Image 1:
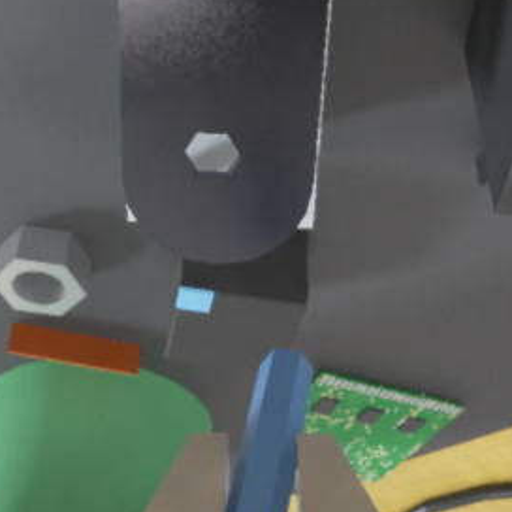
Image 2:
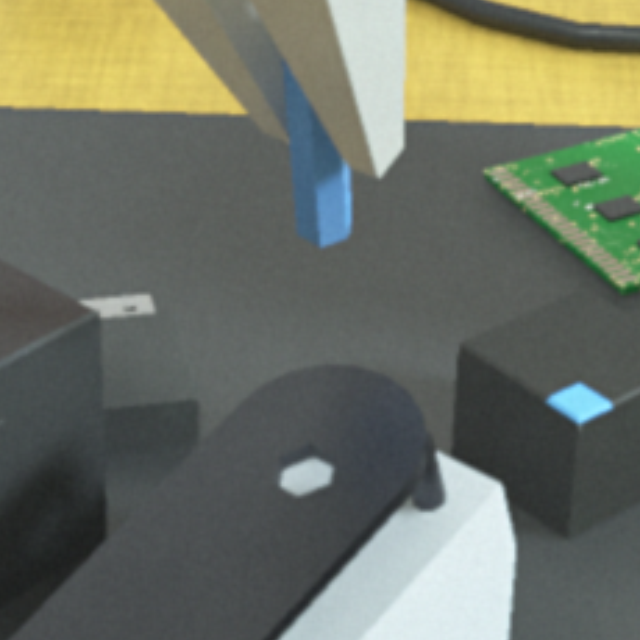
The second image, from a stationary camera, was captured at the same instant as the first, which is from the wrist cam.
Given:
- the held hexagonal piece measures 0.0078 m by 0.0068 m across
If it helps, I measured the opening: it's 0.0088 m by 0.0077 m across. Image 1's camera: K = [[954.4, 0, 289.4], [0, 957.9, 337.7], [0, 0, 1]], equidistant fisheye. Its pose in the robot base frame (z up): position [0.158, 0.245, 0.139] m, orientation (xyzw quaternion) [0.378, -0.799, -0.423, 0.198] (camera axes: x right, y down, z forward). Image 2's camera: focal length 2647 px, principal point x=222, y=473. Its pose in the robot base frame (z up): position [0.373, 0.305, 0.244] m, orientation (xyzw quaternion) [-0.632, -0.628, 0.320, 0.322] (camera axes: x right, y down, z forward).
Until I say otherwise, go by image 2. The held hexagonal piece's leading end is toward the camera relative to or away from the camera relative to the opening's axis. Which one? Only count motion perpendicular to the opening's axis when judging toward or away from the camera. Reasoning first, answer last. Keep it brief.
Image 2: tip at x=324, y=225, opening at x=304, y=469
Image 1: tip at x=287, y=367, opening at x=211, y=157
Let g be the gap along the axis, d the offset away from image 2's camera, and s the offset to the right in image 2
s ≈ 11.7 mm
In image 2 it looks 30.4 mm out along the axis: 0.66 g + 0.75 d - 0.02 s = 30.4
In image 1 it looks 14.4 mm across the axis (right is positive): 0.84 d - 0.55 s = 14.4
Solving: g = 18.2 mm, d = 24.8 mm
=> Away
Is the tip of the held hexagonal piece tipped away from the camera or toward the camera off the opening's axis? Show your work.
If it were straight, the held hexagonal piece would be seen about 46° from end-on
It's seen about 42° from end-on
Its tail end leans 46 - 42 = 4° toward the camera, so its tip points away from the camera
=> Away
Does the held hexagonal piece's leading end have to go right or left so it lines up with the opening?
Left
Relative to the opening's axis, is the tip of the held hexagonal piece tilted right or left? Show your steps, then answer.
Tip at x=324, y=225
20 mm back along its center line: x=316, y=120
If it were straight, that would be at x=294, y=116
The difference has a component of 19.9 px right
At about 7.85 px/mm, that's 19.9 / 7.85 = 2.5 mm
Its tail end leans asin(2.5 / 20) = 7° that way, so its tip points left
=> Left
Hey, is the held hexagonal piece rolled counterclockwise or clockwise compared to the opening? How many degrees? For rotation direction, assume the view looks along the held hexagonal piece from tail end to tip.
2° counterclockwise
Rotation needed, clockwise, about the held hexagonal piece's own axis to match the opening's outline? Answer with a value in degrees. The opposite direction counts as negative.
2
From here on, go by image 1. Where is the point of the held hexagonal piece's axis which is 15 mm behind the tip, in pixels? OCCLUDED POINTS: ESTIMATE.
x=271, y=440
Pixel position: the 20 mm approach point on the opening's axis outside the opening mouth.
x=203, y=225
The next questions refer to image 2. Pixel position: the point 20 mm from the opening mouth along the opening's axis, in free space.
x=273, y=370
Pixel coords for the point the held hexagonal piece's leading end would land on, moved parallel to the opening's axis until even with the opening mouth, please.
x=348, y=315
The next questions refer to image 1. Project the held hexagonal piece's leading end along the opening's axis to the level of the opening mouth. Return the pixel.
x=285, y=297
